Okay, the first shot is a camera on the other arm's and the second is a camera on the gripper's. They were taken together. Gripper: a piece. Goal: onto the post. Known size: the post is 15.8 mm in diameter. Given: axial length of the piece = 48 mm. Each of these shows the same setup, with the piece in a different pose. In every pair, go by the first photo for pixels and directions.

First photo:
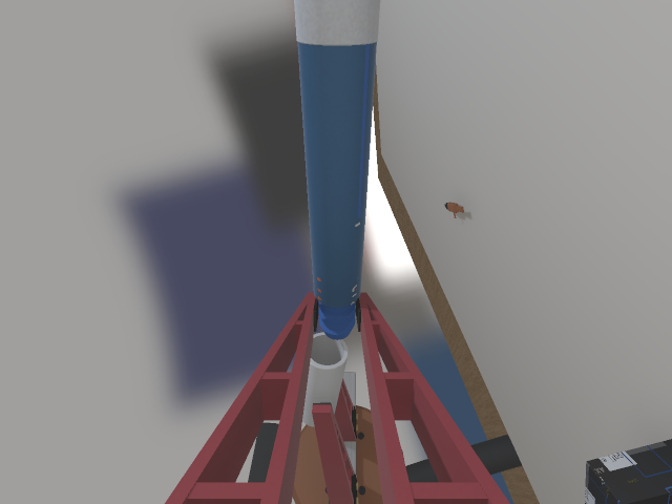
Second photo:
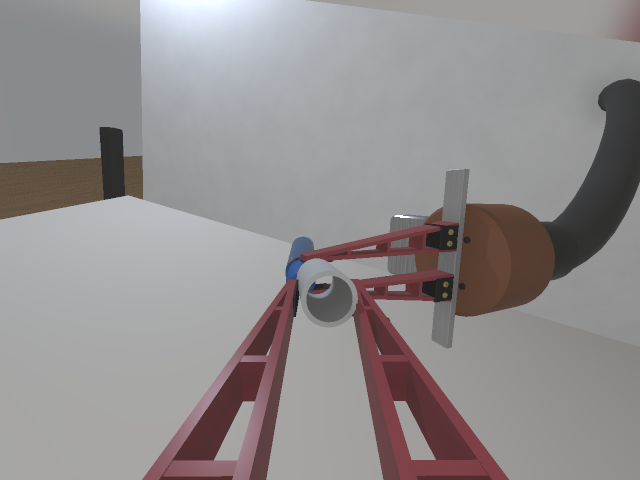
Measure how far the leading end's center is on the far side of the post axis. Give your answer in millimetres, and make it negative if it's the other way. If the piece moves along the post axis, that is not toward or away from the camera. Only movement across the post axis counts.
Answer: -8

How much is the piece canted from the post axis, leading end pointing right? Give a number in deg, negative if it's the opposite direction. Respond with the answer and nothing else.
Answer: 7

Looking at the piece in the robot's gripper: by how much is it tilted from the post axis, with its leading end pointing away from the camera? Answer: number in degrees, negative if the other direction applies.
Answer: 3
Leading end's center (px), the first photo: (326, 349)
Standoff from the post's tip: 4 mm

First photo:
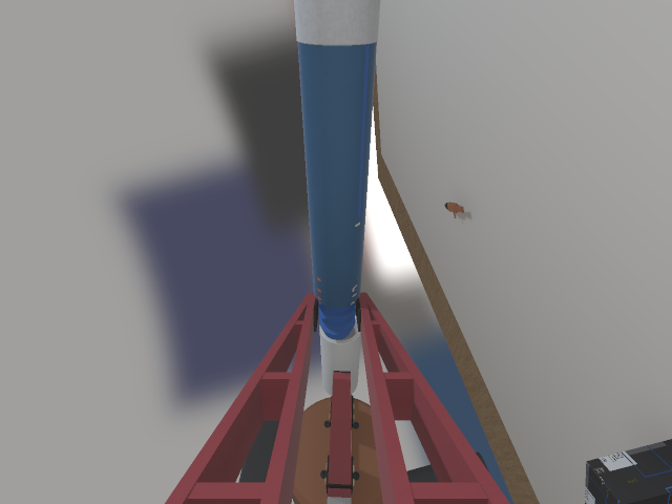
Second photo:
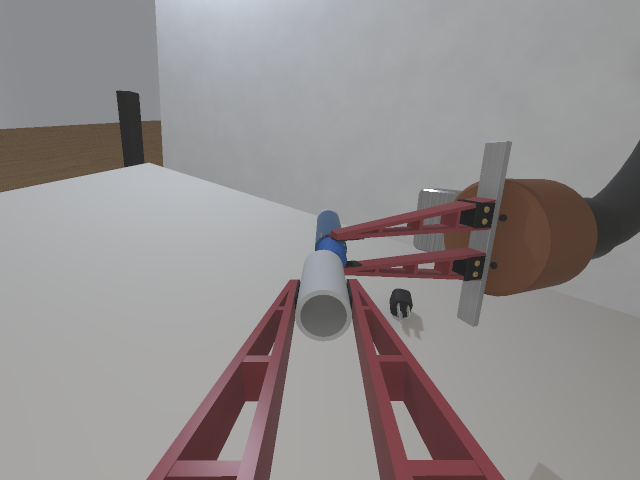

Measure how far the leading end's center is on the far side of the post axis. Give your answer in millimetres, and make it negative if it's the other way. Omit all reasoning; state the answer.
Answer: 5

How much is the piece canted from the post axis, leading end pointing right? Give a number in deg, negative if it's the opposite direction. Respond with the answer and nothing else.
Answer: 0

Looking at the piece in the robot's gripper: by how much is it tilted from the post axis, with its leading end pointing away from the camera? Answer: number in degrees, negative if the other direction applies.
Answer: 0
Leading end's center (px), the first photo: (340, 326)
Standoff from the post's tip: 4 mm
